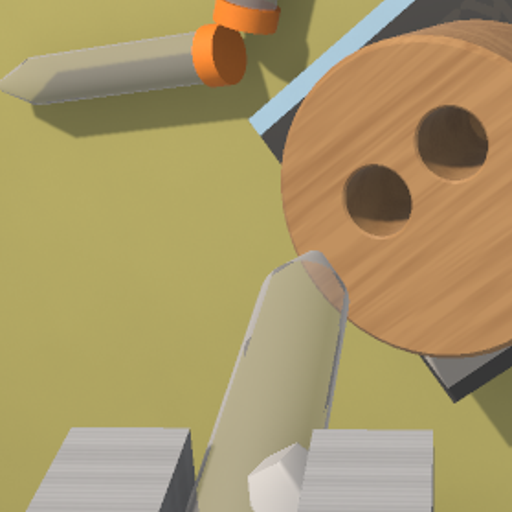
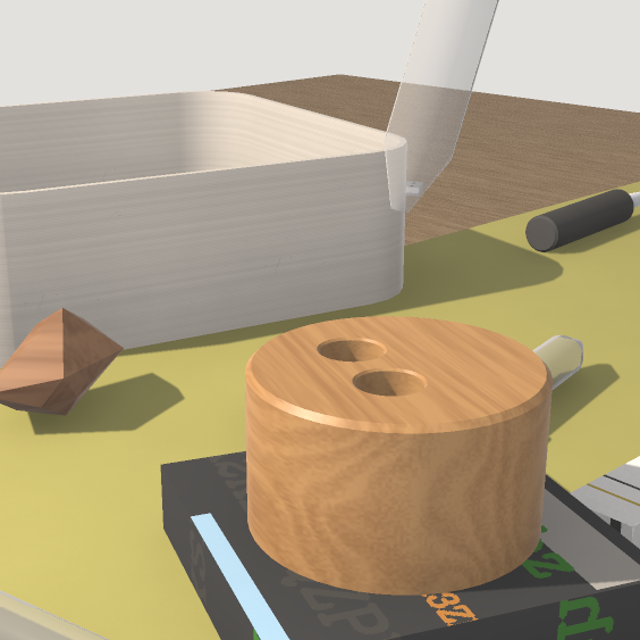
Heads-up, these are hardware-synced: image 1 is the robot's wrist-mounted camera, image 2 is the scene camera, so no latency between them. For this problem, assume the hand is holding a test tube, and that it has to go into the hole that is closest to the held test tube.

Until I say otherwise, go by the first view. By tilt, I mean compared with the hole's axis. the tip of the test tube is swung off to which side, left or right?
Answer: left

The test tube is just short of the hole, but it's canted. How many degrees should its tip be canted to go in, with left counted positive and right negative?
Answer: -18.1°

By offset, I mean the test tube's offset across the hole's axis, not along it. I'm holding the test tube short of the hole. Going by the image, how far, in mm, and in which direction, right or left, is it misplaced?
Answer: 3 mm, right

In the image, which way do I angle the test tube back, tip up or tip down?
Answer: Tip down
